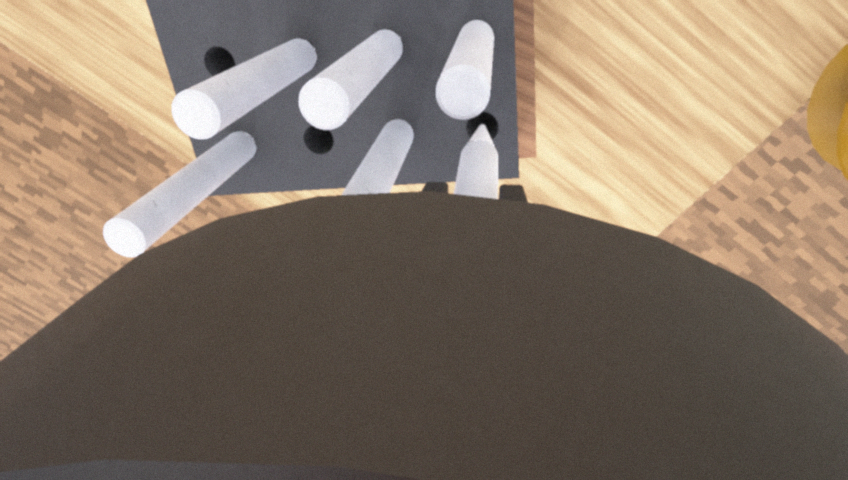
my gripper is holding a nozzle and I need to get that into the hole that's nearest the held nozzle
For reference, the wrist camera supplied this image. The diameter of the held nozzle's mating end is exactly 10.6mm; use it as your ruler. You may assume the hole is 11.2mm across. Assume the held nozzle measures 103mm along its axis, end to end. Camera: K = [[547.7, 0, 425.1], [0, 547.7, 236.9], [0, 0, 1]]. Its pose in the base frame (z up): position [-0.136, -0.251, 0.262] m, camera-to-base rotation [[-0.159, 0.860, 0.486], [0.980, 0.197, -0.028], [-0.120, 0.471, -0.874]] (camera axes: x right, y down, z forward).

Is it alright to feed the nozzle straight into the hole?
Yes. It's lined up and straight, so push it straight in.

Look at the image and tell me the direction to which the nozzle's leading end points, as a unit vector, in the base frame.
[0.00, 0.00, -1.00]

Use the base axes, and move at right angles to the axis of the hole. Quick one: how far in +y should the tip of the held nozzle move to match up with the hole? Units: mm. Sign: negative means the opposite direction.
0

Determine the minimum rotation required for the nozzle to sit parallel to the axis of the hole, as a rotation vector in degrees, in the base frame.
[0, 0, 0]
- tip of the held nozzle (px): [482, 127]
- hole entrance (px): [482, 127]
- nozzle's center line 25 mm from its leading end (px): [479, 151]
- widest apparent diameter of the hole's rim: 33 px
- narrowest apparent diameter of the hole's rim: 31 px
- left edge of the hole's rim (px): [466, 126]
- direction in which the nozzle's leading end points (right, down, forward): [0.12, -0.47, 0.87]
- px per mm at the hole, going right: 2.9
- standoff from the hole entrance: 0 mm
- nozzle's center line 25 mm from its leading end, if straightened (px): [479, 151]
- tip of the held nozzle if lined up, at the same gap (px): [482, 127]
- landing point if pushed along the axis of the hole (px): [482, 127]
